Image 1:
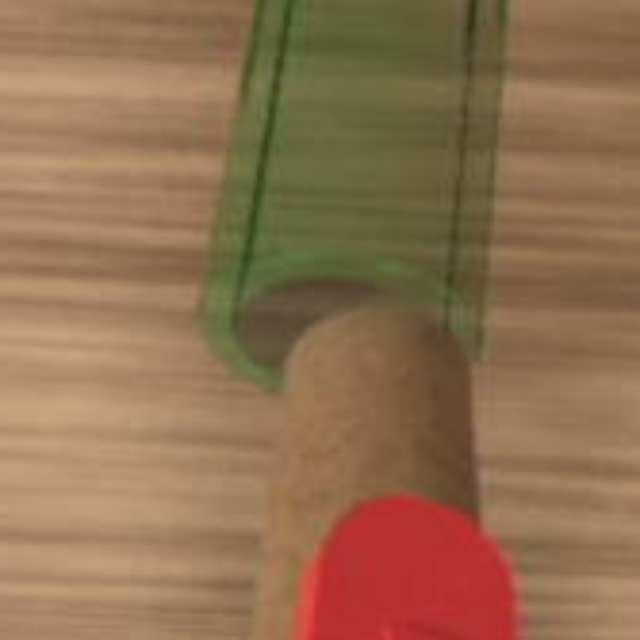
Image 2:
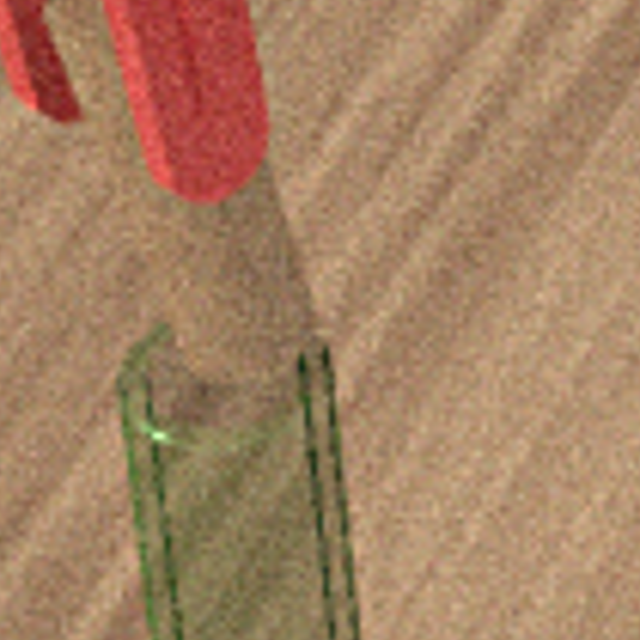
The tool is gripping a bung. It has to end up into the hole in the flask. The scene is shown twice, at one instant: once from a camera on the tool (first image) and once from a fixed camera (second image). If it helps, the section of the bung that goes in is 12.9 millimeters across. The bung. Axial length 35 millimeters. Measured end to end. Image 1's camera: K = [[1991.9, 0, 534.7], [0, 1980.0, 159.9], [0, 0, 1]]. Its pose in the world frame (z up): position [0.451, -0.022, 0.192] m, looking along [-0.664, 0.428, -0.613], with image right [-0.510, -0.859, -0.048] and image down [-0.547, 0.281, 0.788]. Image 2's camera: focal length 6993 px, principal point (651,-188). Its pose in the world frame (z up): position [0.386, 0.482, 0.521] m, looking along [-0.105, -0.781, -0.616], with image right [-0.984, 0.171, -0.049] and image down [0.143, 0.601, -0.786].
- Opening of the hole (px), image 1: (339,338)
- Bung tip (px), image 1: (377,378)
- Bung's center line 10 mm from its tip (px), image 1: (374,490)
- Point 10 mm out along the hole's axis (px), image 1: (321,476)
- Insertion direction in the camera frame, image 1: [0.05, -0.79, 0.61]
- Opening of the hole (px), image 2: (224,373)
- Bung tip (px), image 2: (253,341)
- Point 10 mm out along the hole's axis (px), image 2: (214,284)
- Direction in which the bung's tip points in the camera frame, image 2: [0.28, 0.86, 0.43]
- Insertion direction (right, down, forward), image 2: [0.05, 0.79, 0.62]
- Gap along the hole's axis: 1.8 mm
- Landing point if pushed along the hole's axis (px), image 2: (254,357)
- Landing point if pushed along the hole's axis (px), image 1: (380,353)
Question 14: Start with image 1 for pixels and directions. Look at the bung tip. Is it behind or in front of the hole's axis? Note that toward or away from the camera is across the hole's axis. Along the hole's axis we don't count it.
Behind
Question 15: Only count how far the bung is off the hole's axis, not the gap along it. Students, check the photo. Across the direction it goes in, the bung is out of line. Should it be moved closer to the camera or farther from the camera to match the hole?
Closer
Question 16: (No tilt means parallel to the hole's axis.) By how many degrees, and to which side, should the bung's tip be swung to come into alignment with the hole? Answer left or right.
3 degrees, right
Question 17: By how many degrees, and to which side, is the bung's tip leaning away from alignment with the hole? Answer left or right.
3 degrees, left
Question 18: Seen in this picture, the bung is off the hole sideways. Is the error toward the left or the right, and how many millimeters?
Toward the right, 2.7 mm
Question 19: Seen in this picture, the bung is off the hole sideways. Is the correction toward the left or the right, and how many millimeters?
Toward the left, 2.7 mm
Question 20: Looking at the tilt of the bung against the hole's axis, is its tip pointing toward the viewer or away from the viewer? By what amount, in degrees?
Away, 17 deg
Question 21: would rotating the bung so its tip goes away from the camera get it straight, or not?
no
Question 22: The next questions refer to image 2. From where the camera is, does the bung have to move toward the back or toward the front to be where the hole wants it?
front
